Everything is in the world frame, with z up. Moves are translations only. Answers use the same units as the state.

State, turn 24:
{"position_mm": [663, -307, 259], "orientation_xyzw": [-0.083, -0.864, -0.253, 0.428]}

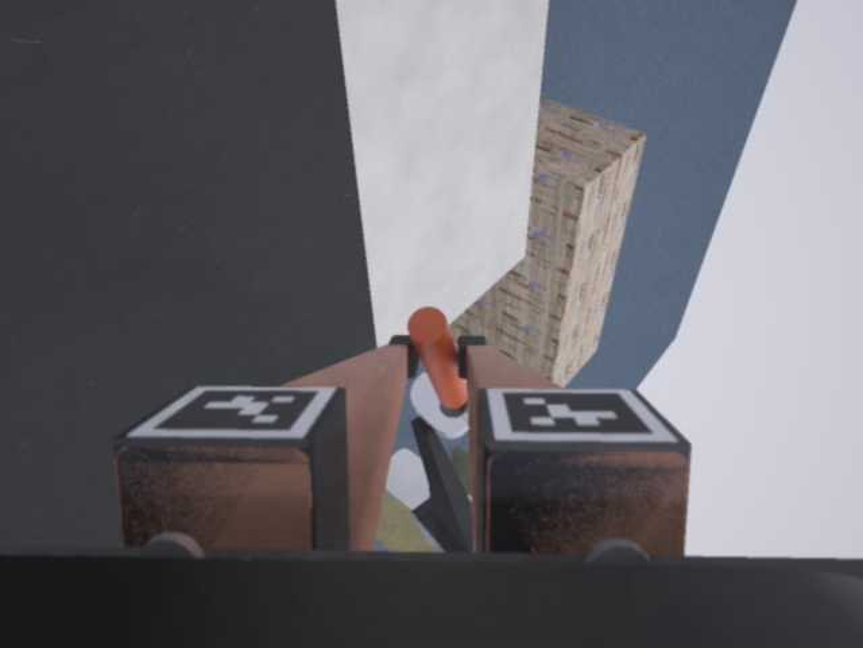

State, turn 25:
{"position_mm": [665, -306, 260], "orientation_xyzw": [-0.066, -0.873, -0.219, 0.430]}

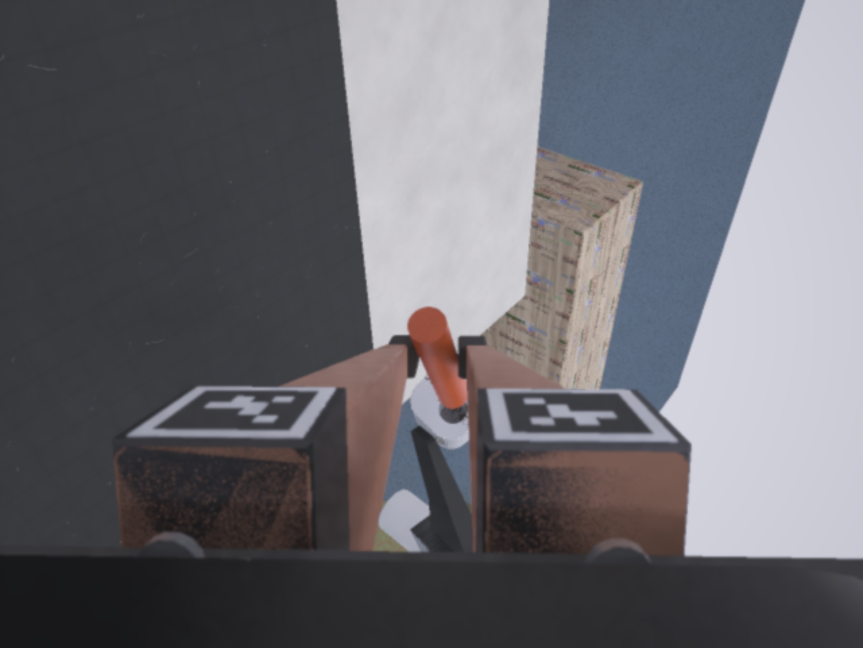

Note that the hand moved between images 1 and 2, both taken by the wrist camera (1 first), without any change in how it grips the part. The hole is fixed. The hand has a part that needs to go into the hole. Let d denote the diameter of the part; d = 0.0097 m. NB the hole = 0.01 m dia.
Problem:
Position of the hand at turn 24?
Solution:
[663, -307, 259]
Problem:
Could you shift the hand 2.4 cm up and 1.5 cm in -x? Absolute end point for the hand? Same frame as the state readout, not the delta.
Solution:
[650, -306, 284]
